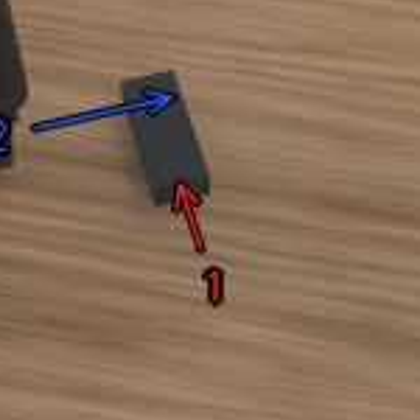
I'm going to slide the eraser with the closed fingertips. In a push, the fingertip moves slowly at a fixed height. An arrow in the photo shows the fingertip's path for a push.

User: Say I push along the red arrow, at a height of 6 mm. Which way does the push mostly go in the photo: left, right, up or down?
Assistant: up

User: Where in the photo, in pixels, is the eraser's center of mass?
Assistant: [164, 137]

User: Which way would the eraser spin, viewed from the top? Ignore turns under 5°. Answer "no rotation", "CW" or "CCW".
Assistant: no rotation
